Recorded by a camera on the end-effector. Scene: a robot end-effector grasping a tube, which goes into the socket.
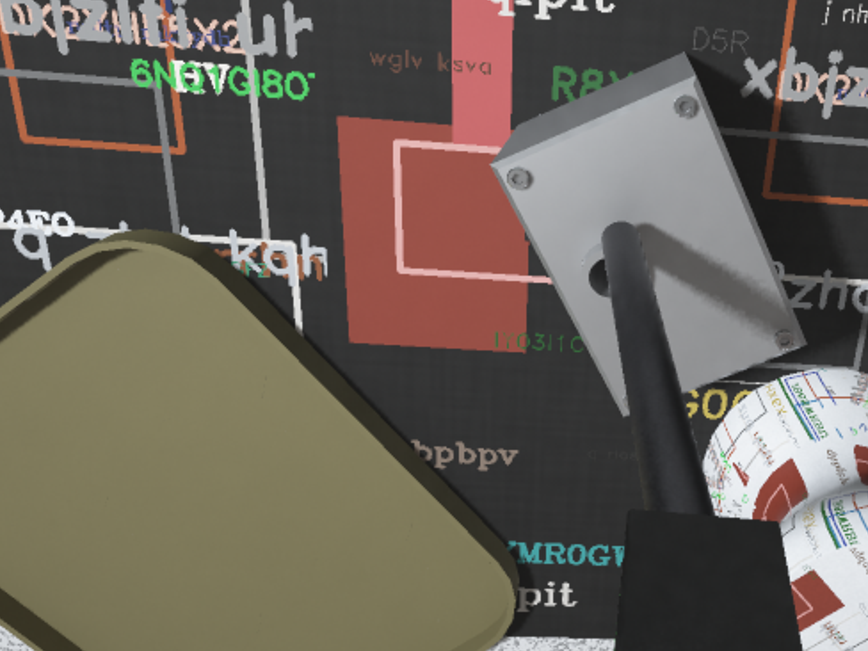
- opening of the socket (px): (610, 277)
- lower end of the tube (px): (620, 238)
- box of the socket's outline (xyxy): [588, 257, 632, 297]
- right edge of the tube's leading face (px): (639, 239)
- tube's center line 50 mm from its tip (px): (645, 351)
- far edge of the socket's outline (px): (609, 297)
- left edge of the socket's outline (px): (588, 276)
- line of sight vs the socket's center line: 23 deg
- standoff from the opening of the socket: 2.4 mm
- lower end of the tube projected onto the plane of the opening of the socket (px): (620, 235)
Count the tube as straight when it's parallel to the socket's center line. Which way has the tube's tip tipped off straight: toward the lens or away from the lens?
Toward the lens, by 5°.
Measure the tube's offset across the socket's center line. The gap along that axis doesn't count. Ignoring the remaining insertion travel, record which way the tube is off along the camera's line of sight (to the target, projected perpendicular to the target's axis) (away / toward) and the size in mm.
Toward, 11.7 mm
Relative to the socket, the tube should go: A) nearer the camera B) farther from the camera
B
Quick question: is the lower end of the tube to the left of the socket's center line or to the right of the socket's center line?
right
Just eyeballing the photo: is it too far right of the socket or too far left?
It's too far right.
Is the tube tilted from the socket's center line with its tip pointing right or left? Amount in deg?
left, 7 deg
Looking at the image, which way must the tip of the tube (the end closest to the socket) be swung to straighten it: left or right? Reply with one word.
right
